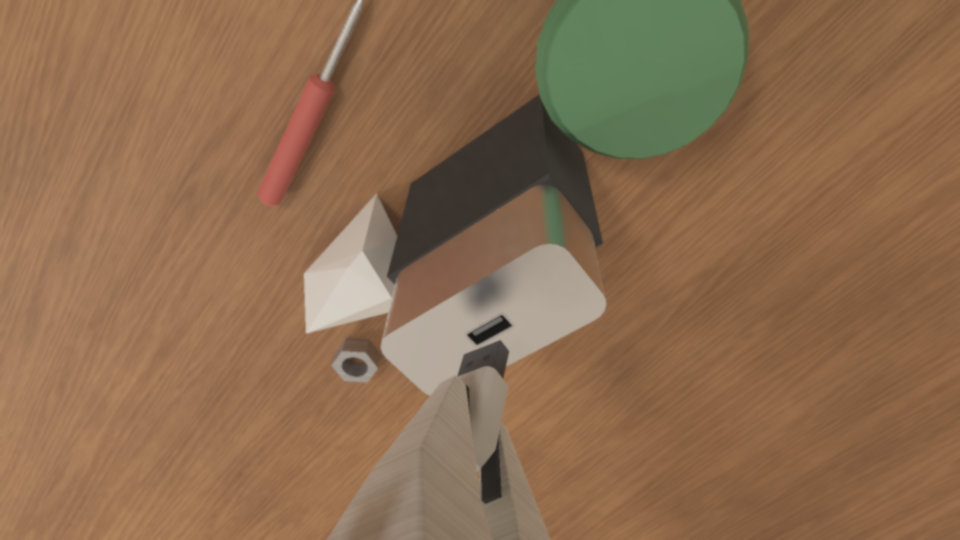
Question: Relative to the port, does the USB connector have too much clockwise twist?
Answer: Yes.
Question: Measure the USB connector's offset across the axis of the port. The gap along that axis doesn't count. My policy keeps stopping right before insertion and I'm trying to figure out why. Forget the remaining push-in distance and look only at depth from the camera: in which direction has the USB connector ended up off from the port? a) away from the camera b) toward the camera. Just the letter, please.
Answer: b
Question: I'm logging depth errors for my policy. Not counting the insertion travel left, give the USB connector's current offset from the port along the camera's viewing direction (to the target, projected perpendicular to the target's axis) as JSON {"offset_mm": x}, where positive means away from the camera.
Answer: {"offset_mm": -2}
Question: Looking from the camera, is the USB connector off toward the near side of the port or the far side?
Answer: Near side
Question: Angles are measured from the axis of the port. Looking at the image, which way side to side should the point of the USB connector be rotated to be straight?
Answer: Left
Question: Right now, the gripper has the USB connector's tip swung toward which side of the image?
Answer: Right
